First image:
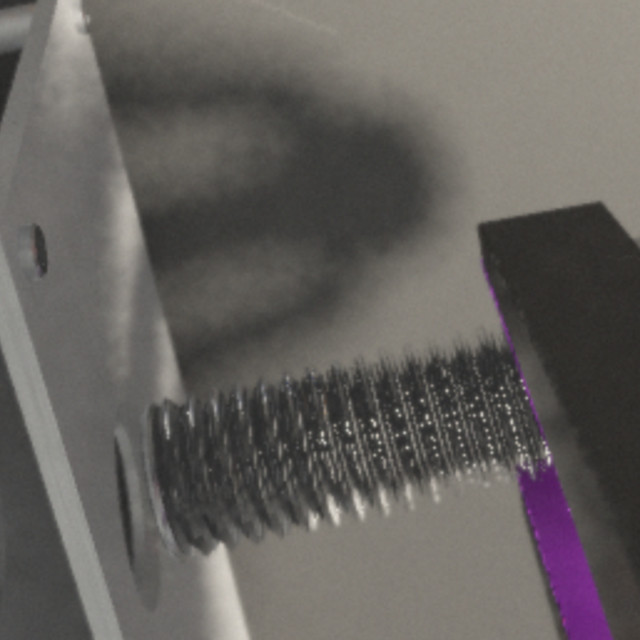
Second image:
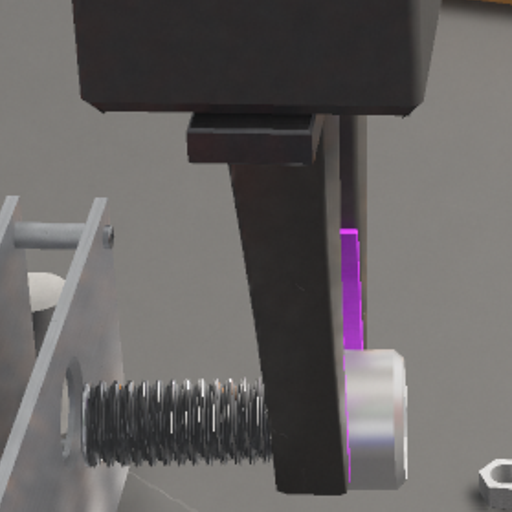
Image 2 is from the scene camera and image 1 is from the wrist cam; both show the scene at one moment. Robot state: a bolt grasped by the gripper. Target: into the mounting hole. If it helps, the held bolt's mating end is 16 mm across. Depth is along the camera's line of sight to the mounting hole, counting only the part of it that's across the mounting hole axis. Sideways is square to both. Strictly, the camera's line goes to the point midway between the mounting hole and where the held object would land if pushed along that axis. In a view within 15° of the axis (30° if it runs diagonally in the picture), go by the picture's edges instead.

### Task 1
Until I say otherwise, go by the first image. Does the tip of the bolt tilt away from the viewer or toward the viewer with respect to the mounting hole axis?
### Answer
away
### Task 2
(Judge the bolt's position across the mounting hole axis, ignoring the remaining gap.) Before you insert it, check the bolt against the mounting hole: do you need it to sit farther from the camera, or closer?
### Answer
Closer
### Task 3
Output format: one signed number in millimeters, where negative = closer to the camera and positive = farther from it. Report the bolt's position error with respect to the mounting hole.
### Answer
1.6
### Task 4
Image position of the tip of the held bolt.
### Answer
[160, 481]
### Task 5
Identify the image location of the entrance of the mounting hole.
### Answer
[138, 500]
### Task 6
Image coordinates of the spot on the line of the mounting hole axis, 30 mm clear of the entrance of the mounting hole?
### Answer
[433, 451]
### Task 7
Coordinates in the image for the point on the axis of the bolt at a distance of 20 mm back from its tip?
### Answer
[350, 437]
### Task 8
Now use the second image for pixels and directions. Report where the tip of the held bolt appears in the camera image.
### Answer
[85, 424]
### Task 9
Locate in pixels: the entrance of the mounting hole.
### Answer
[72, 413]
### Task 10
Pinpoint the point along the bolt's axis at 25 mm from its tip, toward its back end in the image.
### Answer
[225, 422]
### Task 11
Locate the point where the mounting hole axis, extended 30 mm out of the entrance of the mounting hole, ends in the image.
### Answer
[238, 418]
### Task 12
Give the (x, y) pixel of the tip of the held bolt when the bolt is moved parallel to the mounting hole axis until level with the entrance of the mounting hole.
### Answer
[73, 423]
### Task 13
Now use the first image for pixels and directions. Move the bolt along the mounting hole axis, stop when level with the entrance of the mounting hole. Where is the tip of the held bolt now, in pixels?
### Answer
[139, 485]
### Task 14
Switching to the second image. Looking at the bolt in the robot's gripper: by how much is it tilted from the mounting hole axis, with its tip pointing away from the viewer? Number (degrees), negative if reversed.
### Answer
-3
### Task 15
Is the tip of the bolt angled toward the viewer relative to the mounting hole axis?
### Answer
yes
